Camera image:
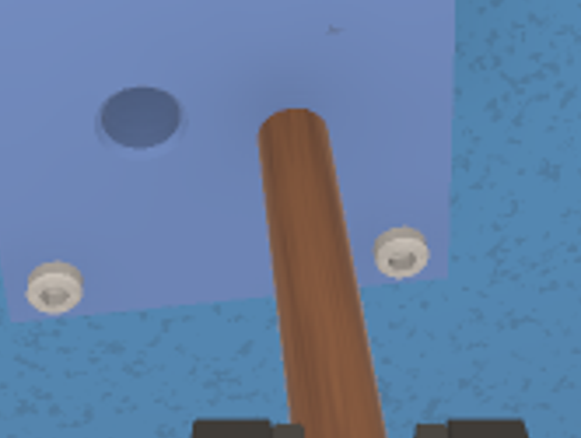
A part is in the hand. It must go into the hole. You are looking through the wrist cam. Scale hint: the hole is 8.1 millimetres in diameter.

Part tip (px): (292, 136)
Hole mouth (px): (141, 123)
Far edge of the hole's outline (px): (144, 153)
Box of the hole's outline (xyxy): [101, 92, 180, 154]
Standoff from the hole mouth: 3.5 mm
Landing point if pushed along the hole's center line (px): (289, 110)
